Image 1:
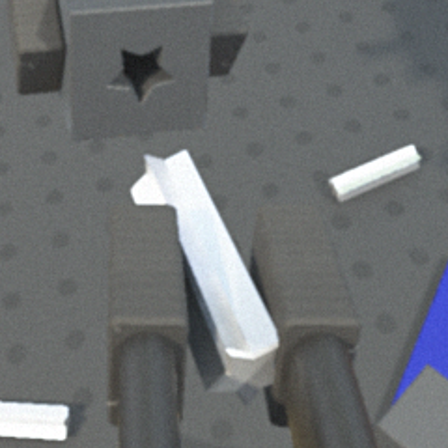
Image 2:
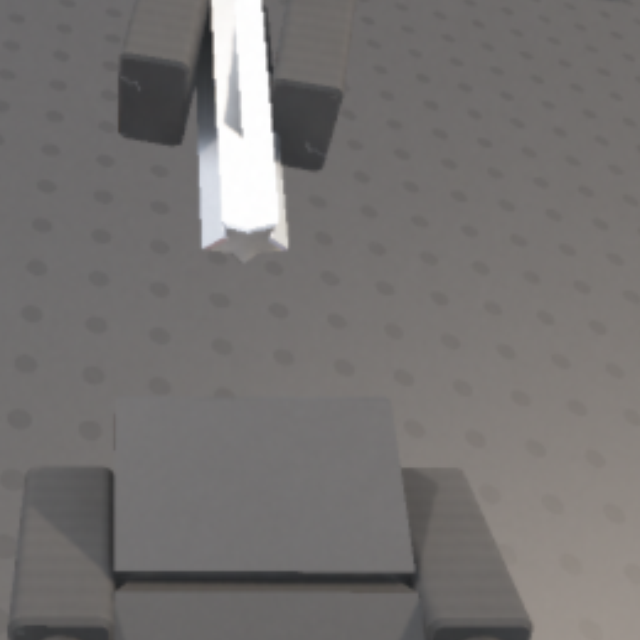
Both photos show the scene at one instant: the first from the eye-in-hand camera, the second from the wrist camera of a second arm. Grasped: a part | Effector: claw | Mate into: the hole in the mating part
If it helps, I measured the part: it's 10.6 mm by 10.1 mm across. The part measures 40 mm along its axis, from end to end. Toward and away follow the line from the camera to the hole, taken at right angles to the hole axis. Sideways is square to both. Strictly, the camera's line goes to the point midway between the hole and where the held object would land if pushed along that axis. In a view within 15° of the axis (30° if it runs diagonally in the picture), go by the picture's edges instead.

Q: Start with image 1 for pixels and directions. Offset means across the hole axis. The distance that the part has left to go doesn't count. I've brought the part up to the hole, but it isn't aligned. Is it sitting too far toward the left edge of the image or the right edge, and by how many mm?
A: The left edge, 3.7 mm
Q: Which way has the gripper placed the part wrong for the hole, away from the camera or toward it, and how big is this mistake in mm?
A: Away from the camera, 1.7 mm.
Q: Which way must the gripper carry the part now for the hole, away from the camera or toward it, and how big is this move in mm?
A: Toward the camera, 1.7 mm.
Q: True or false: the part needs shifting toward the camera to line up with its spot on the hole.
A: True
